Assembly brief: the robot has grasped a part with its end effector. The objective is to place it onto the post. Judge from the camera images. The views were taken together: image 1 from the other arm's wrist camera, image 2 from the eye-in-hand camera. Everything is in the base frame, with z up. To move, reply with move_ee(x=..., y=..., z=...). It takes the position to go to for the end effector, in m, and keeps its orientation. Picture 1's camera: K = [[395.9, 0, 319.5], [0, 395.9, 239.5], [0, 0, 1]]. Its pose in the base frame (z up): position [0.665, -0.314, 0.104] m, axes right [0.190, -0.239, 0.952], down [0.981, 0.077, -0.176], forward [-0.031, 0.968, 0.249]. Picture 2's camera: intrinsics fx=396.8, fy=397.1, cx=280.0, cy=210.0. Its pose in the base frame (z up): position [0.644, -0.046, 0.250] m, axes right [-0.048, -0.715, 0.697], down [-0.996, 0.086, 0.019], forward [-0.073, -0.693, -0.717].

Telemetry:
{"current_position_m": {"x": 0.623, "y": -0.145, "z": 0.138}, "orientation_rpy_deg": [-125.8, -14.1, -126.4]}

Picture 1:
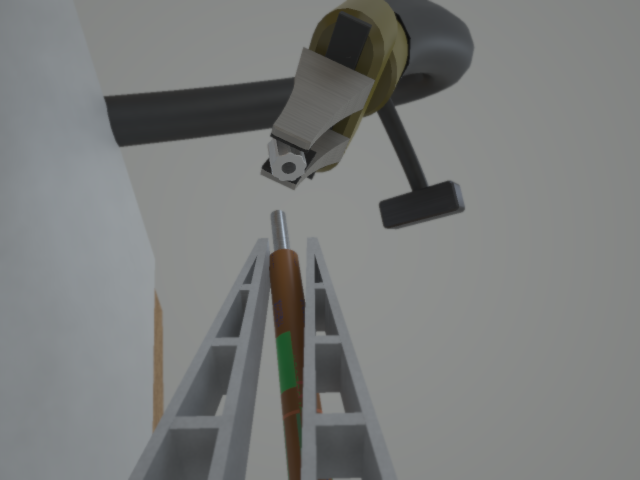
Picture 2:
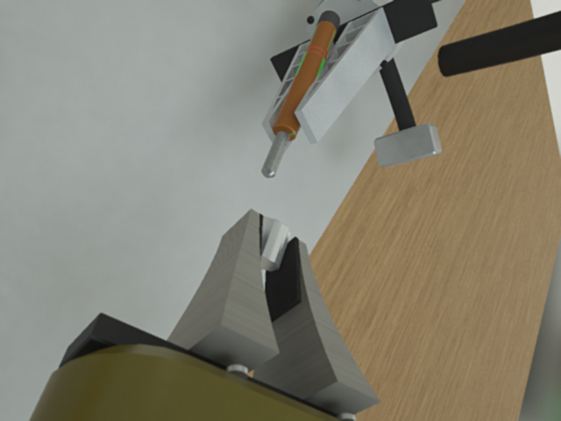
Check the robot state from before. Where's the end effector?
{"x": 0.623, "y": -0.145, "z": 0.138}
